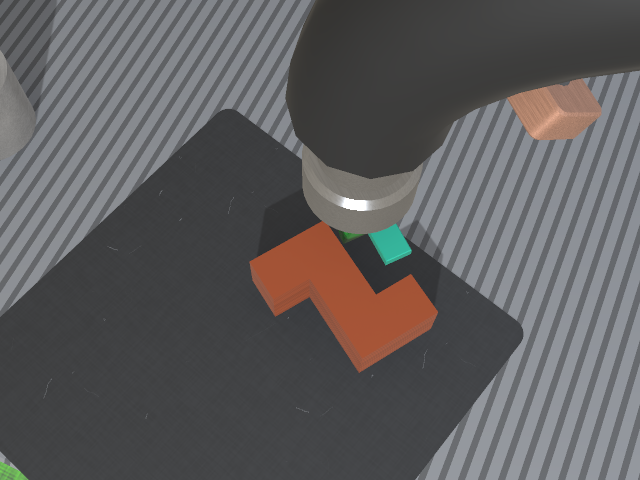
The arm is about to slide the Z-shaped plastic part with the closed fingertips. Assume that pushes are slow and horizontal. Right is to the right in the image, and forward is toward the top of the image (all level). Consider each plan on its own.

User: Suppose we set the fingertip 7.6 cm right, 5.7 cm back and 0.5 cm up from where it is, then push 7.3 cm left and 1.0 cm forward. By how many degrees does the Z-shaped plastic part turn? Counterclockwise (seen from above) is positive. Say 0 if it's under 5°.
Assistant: -6

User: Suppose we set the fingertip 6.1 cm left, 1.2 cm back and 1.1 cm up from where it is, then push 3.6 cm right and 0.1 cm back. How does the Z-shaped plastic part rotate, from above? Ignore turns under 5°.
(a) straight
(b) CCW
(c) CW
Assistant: c

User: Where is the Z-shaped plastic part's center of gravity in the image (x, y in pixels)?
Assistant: [341, 295]

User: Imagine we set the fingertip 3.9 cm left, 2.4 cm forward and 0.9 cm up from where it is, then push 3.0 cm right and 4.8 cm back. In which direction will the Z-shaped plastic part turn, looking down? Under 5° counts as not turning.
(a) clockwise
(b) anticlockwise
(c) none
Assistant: a

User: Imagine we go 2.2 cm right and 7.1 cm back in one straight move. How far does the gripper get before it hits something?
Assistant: About 2.5 cm

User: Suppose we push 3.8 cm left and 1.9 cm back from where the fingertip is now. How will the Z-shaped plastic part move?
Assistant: It slides, and turns counterclockwise by about 35° (seen from above).

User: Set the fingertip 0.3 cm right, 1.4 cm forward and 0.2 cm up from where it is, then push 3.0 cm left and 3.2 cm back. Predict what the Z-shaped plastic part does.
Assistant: It slides, and turns counterclockwise by about 25° (seen from above).

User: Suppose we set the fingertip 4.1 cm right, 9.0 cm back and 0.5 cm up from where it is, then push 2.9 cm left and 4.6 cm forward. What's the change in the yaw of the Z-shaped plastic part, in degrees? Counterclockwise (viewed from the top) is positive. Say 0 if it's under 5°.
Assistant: 13

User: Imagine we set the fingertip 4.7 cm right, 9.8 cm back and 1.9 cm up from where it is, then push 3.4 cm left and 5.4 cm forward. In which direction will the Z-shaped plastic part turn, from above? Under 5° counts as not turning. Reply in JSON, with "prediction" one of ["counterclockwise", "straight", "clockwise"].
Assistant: {"prediction": "counterclockwise"}

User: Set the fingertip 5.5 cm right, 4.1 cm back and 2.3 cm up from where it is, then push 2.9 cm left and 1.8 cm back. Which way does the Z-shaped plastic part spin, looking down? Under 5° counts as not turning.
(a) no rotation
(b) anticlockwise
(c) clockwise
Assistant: c
